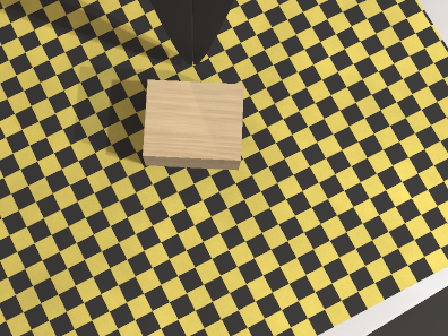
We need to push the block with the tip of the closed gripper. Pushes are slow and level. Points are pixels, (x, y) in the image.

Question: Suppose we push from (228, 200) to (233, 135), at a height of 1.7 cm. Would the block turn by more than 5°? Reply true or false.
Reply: true
